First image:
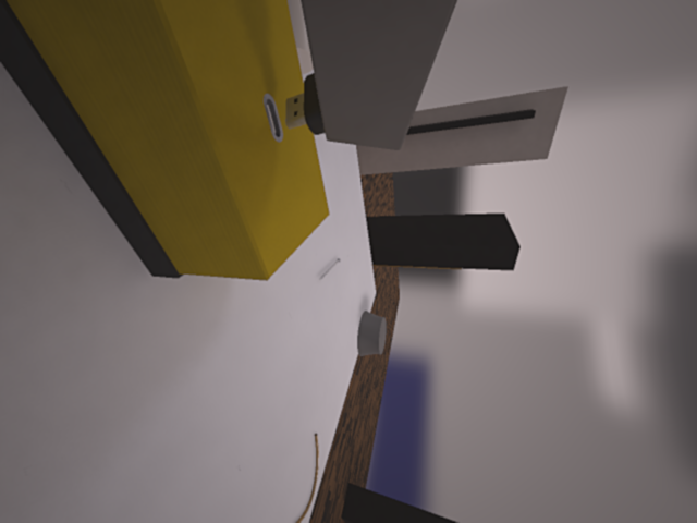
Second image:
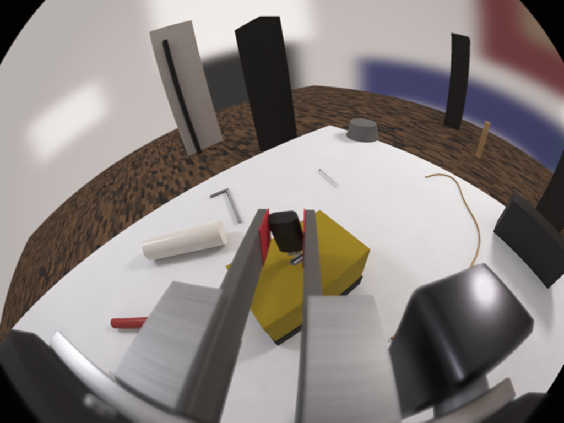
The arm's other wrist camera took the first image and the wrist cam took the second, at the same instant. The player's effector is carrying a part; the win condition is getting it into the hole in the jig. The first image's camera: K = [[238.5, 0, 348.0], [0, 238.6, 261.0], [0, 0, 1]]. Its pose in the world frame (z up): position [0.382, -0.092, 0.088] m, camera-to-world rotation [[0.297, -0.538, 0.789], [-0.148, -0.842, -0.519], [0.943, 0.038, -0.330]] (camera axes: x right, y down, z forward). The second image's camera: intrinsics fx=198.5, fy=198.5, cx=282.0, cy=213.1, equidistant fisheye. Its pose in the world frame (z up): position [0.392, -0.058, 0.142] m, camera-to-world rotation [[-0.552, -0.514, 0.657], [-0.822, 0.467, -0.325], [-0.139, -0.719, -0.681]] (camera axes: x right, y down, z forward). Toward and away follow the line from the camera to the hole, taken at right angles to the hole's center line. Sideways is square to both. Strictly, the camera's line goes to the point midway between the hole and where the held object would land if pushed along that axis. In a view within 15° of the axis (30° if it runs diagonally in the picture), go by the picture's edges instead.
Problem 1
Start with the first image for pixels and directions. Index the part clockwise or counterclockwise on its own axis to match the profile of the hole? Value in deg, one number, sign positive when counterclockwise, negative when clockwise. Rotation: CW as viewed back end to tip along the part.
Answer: 39
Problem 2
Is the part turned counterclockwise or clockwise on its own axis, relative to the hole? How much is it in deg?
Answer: Clockwise, 39°
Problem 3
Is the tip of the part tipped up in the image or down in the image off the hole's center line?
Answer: Down
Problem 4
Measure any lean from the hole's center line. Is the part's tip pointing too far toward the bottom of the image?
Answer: Yes
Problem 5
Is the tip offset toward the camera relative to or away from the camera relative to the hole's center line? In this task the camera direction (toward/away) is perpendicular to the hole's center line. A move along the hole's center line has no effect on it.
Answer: Away
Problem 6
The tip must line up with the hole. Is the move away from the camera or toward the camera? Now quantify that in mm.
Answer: Toward, 2.4 mm
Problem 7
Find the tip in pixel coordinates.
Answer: (287, 114)
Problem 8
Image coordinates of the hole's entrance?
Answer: (273, 118)
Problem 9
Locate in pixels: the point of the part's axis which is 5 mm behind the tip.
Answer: (304, 108)
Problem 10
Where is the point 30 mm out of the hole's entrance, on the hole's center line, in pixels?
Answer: (385, 97)
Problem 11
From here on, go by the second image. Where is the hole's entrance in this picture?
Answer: (298, 259)
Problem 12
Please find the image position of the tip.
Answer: (294, 253)
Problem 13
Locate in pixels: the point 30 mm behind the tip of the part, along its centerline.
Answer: (282, 218)
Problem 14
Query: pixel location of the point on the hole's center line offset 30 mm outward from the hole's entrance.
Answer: (293, 223)
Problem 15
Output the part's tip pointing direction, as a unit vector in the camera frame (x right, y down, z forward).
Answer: [0.23, 0.69, 0.69]
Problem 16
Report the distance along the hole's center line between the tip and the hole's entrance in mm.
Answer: 3.2 mm
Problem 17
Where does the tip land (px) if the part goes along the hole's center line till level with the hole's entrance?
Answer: (295, 256)
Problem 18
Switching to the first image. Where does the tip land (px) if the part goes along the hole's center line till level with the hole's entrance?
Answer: (278, 116)
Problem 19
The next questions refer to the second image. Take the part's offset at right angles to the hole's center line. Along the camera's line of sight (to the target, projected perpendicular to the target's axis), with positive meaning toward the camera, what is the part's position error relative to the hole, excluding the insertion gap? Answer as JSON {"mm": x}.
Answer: {"mm": -1.8}
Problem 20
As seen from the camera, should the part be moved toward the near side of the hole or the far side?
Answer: near
